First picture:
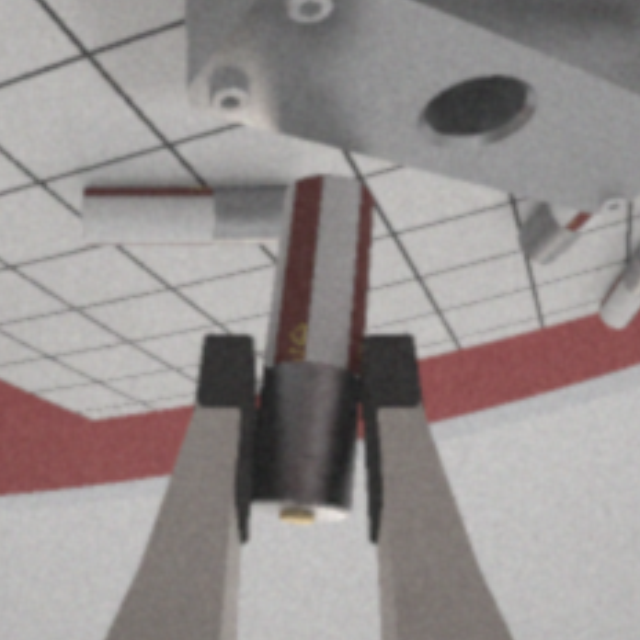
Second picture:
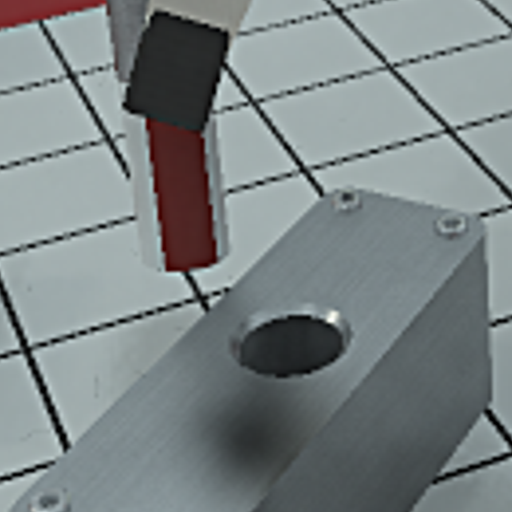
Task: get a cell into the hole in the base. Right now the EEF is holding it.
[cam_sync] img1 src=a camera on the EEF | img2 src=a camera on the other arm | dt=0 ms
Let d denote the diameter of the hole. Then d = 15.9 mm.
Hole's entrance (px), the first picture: (478, 114)
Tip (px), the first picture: (330, 196)
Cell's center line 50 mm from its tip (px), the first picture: (297, 512)
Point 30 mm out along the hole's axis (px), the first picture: (527, 300)
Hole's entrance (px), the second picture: (290, 339)
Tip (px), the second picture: (186, 256)
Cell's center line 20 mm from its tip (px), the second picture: (171, 138)
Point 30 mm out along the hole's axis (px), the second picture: (267, 169)
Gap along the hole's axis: 2 mm
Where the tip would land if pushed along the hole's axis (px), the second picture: (188, 267)
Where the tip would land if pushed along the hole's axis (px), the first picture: (328, 185)

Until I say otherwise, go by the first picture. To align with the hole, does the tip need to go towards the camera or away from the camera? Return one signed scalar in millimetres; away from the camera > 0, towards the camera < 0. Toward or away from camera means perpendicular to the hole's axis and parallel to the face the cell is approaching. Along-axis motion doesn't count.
-11

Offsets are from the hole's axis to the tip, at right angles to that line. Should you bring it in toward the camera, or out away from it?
In toward the camera

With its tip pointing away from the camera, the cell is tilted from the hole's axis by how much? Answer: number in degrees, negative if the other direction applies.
+4

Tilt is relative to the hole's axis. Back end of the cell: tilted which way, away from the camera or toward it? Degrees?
Toward the camera, 4°

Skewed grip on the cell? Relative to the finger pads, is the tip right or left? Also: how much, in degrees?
Right, 6°

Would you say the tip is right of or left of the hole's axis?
Left

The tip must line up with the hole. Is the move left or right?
Right

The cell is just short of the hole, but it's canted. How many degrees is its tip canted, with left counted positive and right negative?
-11°

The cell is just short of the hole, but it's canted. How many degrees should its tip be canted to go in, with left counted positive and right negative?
+11°
